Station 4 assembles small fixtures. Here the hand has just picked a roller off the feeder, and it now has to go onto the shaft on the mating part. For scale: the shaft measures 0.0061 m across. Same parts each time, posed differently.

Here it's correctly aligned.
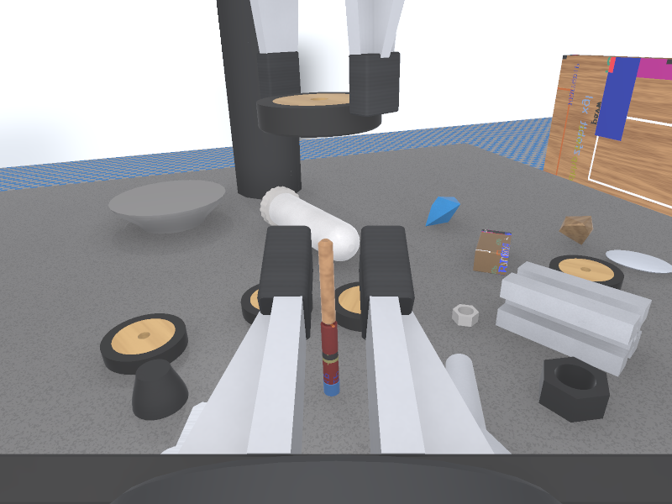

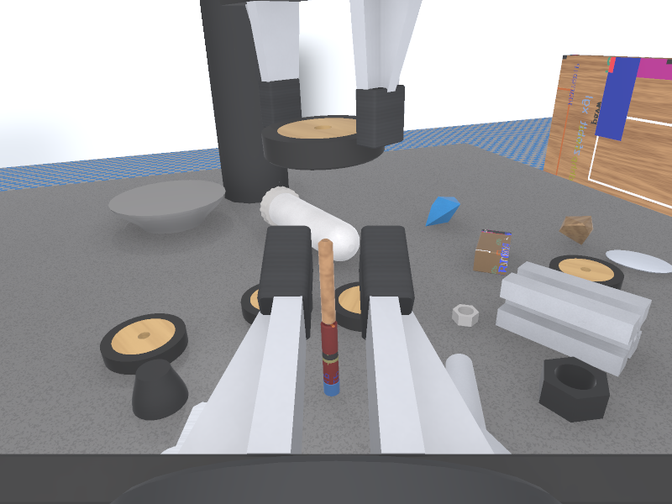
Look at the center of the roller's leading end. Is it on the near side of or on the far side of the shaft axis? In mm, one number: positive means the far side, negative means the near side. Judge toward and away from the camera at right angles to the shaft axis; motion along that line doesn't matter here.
-1.0
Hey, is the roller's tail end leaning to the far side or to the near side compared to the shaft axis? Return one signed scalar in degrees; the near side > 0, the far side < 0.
2
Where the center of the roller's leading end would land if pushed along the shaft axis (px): [328, 241]

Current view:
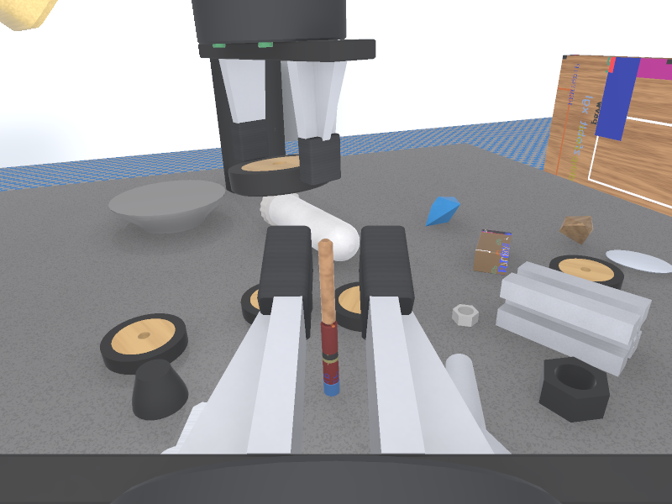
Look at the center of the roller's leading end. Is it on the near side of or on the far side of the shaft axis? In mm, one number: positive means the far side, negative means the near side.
25.0
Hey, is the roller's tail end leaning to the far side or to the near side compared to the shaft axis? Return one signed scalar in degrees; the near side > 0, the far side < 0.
-5
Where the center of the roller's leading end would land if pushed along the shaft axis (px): [285, 220]

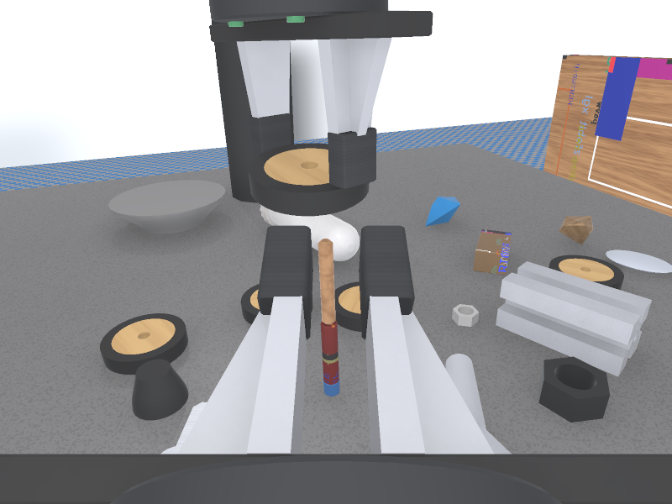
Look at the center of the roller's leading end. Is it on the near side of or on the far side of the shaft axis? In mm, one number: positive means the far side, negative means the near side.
-3.6
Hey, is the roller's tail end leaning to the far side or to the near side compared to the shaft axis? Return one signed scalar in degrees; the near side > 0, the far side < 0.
9
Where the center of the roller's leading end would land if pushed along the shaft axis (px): [313, 244]

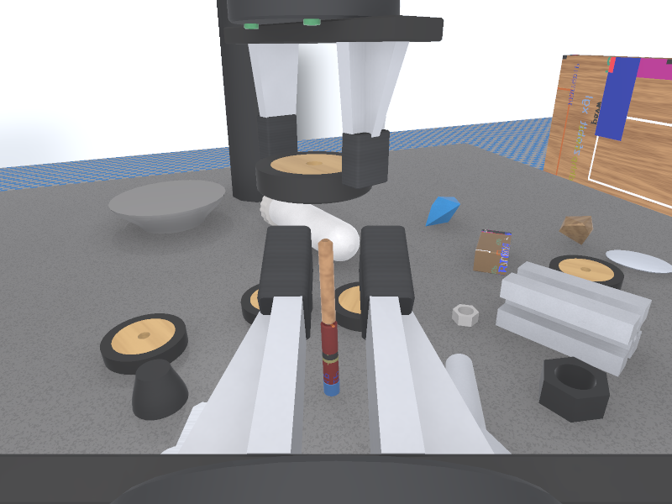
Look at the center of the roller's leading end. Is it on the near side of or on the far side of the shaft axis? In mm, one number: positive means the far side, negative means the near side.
1.1
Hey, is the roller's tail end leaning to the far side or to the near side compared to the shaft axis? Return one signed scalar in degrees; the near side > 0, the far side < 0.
-1
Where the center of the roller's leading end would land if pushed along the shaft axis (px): [317, 239]

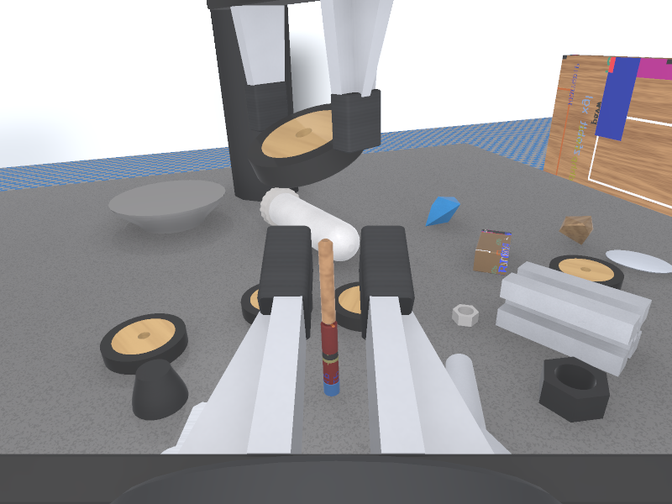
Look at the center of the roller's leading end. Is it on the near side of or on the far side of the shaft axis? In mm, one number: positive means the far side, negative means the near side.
1.2
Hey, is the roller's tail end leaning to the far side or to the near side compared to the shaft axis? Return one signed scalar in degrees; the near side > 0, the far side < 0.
13
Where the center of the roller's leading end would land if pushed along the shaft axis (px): [316, 239]

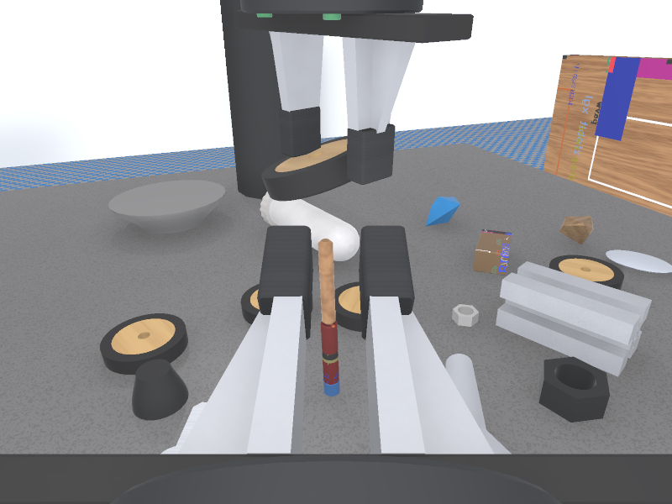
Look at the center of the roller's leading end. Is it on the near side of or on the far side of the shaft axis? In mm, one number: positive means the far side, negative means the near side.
2.0
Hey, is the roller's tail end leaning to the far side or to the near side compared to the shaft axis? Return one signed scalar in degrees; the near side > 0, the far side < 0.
-3
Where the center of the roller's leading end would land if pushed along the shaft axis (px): [326, 238]

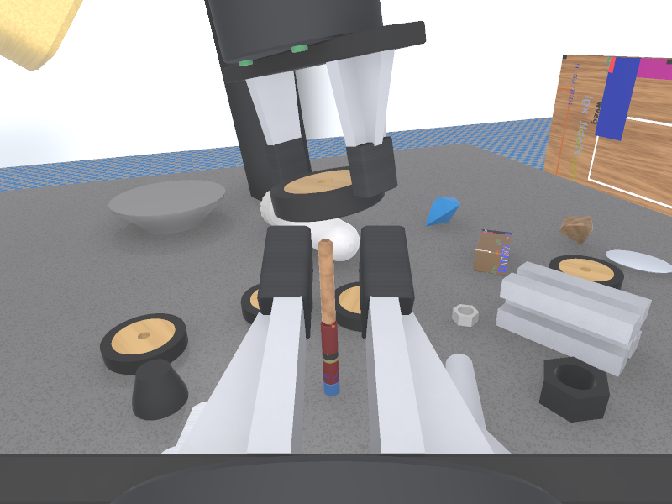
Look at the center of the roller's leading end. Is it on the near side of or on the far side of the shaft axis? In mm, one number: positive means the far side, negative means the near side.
2.2
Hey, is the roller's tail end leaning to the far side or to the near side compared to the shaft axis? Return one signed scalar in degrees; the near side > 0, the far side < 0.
-4
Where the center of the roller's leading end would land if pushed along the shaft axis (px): [330, 237]
